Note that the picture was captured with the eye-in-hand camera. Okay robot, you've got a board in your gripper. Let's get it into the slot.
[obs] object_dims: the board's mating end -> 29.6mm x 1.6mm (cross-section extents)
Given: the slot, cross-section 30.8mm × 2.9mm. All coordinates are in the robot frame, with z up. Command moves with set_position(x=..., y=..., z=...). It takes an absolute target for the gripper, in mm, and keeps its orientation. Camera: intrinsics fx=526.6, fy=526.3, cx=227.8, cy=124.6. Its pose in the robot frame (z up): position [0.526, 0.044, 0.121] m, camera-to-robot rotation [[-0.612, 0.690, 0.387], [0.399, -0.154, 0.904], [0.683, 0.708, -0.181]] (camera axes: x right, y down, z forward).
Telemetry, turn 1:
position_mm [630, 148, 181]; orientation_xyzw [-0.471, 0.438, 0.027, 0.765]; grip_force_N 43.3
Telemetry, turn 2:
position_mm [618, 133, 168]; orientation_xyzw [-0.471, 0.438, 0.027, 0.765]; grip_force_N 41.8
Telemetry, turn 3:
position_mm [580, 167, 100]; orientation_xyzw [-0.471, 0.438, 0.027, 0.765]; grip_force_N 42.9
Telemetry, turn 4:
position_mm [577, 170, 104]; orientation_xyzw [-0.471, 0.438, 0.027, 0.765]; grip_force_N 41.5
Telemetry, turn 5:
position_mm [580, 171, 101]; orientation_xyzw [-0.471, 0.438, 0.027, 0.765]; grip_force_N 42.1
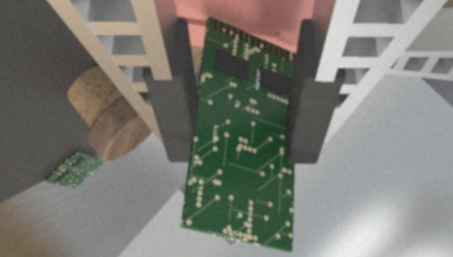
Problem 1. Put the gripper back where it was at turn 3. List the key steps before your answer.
Now at [580, 171, 101]
Move by [0, -4, -1]
x: 580 + 0 = 580
y: 171 - 4 = 167
z: 101 - 1 = 100
Answer: set_position(x=580, y=167, z=100)
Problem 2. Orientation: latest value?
[-0.471, 0.438, 0.027, 0.765]
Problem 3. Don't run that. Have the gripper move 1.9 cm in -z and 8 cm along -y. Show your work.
Now at [580, 171, 101]
Move by [0, -80, -19]
x: 580 + 0 = 580
y: 171 - 80 = 91
z: 101 - 19 = 82
Answer: set_position(x=580, y=91, z=82)
